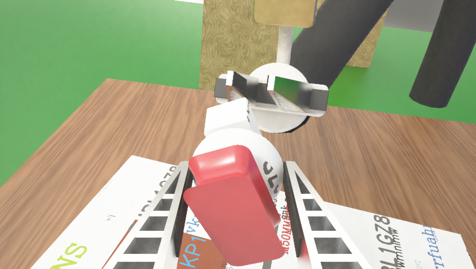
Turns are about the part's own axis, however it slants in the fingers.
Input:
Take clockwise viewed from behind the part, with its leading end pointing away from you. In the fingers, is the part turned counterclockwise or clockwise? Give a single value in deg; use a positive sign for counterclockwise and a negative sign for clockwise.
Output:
20
